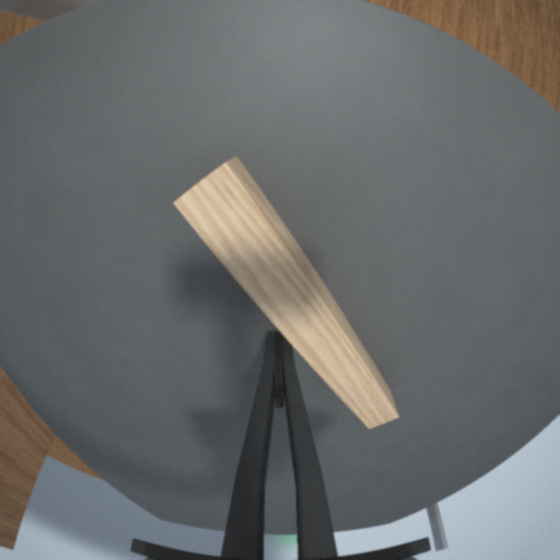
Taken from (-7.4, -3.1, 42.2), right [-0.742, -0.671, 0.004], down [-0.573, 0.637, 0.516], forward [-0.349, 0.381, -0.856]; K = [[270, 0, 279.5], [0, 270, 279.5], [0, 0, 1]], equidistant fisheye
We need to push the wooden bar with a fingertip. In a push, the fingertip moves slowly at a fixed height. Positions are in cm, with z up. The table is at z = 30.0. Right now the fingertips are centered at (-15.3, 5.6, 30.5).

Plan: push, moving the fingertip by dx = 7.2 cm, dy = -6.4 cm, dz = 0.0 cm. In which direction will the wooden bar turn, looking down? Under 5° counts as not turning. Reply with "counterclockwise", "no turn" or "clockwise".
clockwise
